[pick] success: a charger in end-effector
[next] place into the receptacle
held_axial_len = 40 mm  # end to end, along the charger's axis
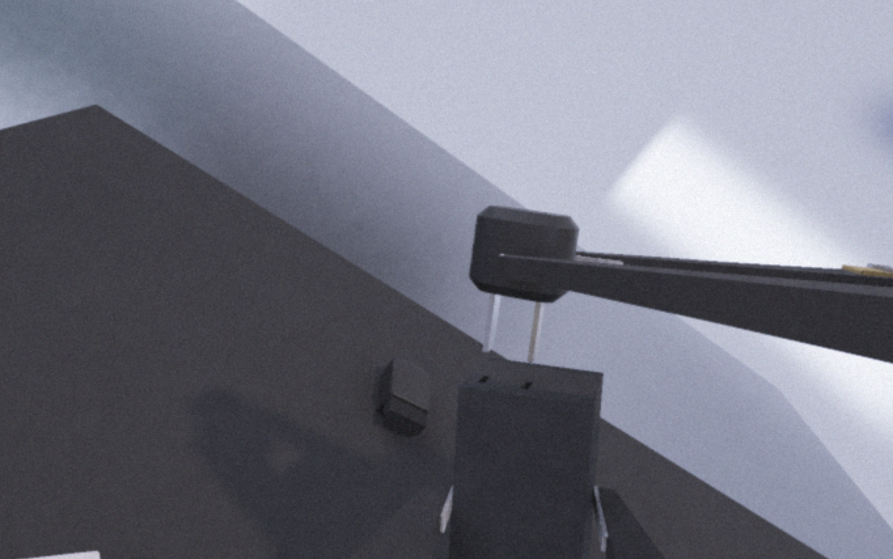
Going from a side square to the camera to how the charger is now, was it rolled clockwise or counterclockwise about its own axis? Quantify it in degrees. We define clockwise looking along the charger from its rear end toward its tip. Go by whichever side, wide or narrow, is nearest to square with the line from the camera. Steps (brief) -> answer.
Across its tip, its midline runs from [485, 349] to [534, 360]
Square to the camera, that would run from [484, 351] to [535, 358]
So it's rolled about 11° clockwise
Answer: Clockwise, 11°
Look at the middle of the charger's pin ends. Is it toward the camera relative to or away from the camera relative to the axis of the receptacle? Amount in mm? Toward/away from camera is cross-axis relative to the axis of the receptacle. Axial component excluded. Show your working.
Tip at [509, 354], receptacle at [505, 382]
Gap along the axis ≈ 9.3 mm
Pushed straight in, it lands at [507, 387]
Its miss has a component of 5.3 px toward the camera
Scale that way ≈ 1.11 px/mm
Offset = 5.3 / 1.11 = 4.8 mm
Answer: Toward, 4.8 mm
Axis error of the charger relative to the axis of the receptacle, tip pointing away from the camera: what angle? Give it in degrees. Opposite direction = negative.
1
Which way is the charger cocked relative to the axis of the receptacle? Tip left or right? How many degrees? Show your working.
Tip at [509, 354]
30 mm back along its center line: [524, 248]
If it were straight, that would be at [516, 247]
The difference has a component of 8.2 px right
At about 3.67 px/mm, that's 8.2 / 3.67 = 2.2 mm
Its rear end leans asin(2.2 / 30) = 4° that way, so its tip points left
Answer: Left, 4°
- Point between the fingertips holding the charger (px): [509, 259]
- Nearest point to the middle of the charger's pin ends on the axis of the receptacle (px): [507, 350]
